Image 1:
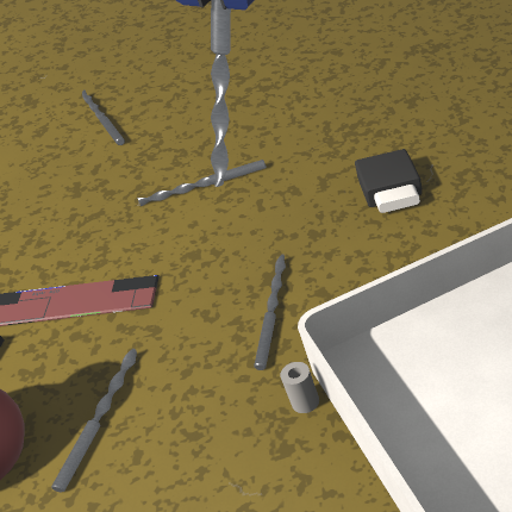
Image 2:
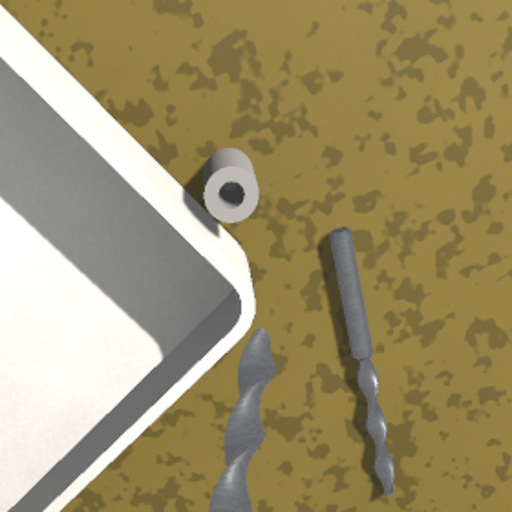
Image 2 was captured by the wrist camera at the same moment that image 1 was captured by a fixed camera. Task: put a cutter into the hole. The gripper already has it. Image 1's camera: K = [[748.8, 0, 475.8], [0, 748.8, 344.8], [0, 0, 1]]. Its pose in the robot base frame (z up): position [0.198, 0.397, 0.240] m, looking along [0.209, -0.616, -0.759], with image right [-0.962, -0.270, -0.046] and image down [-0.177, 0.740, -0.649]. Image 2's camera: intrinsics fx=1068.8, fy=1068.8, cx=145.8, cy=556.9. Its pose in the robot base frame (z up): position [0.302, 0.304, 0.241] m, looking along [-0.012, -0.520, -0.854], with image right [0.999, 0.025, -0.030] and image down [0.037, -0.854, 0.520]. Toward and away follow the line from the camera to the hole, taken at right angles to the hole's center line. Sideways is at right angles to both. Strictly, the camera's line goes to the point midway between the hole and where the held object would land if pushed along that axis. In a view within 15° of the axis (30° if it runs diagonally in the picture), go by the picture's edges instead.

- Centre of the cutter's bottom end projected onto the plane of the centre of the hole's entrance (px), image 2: [233, 185]
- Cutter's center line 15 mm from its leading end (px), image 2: [245, 429]
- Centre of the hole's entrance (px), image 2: [231, 195]
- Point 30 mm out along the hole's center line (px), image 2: [238, 237]
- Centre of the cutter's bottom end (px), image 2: [262, 342]
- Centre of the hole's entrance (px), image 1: [294, 372]
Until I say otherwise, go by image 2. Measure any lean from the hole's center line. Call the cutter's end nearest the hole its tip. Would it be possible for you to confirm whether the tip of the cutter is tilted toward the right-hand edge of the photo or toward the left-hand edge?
It is tilted toward the right-hand edge.
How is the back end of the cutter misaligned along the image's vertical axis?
Tilted down
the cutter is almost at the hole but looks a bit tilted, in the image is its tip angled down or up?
its tip is angled up.
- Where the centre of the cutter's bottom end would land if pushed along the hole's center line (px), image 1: [291, 376]
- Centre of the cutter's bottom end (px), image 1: [219, 183]
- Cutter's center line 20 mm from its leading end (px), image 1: [220, 109]
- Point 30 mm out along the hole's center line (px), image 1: [273, 315]
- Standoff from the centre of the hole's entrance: 83.3 mm
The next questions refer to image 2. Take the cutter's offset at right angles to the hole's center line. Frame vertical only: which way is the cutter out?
Toward the top
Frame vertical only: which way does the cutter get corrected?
Toward the bottom
